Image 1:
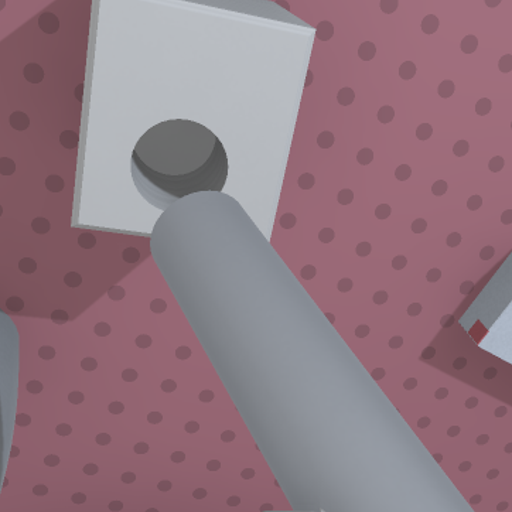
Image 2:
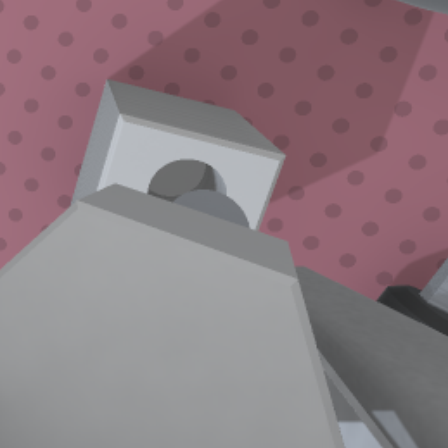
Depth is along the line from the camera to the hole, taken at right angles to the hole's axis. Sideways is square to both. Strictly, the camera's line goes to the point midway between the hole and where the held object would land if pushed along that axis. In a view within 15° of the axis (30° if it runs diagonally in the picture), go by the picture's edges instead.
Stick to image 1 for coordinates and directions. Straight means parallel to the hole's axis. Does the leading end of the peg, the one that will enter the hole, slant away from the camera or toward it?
toward
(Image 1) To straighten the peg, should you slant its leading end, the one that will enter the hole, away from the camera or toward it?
away
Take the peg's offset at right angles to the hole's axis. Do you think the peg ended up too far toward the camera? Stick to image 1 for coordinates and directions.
No
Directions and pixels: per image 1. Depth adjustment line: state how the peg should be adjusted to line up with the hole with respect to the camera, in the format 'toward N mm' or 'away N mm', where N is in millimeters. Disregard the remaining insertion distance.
toward 2.0 mm
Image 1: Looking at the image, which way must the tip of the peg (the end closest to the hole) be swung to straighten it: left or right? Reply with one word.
right
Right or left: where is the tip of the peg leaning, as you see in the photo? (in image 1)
left
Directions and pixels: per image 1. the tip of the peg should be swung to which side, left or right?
right
